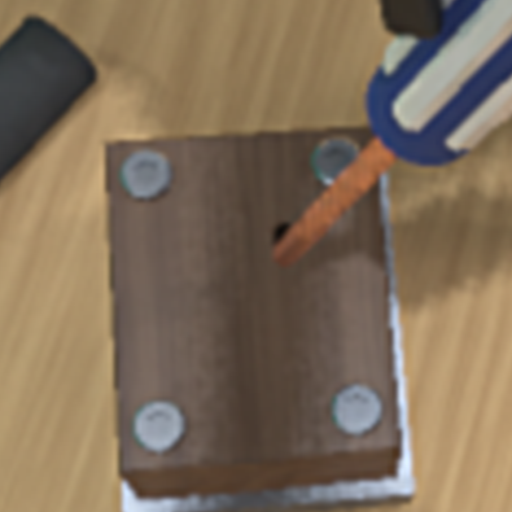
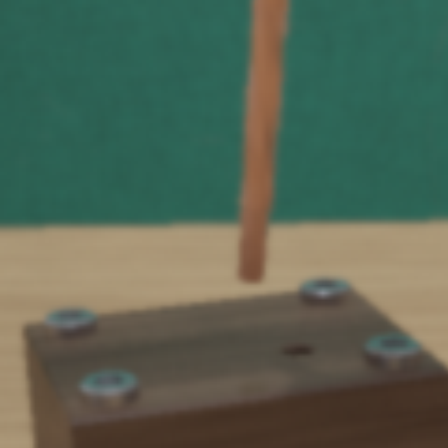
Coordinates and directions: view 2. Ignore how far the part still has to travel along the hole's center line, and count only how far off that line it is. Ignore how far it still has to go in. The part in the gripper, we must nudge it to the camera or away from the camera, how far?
Away from the camera, 1.1 mm.
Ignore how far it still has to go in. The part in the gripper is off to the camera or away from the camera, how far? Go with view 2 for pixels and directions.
To the camera, 1.1 mm.
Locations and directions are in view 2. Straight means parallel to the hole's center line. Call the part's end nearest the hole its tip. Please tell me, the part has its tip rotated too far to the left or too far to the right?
Too far to the left.
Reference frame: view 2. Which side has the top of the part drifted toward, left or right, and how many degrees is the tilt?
Right, 5°
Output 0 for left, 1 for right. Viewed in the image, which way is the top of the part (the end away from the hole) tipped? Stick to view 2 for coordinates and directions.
1
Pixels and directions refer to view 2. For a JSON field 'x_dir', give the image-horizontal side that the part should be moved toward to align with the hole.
right
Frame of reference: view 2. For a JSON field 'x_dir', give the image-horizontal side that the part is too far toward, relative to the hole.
left
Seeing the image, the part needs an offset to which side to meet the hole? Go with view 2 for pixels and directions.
The right
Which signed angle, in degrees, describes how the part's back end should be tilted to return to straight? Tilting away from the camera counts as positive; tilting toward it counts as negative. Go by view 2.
+16°
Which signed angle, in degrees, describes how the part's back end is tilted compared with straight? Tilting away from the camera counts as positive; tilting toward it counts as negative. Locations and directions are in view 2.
-16°
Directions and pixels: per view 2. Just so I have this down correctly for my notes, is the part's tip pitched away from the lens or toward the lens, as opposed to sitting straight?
Away
